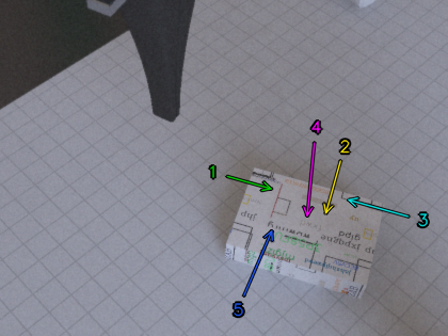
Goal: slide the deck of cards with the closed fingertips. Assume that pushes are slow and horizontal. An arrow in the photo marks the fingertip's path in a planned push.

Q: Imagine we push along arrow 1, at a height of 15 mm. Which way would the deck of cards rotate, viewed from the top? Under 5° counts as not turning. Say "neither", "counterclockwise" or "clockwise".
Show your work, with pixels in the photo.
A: The push goes from [227, 176] to [270, 188].
In the photo, it goes mostly right.
The center of mass is at [305, 230]. Projected to the push's height, it's at [306, 226].
The push's line passes above the center of mass.
Pushing right, above the center of mass, turns it clockwise.
Answer: clockwise
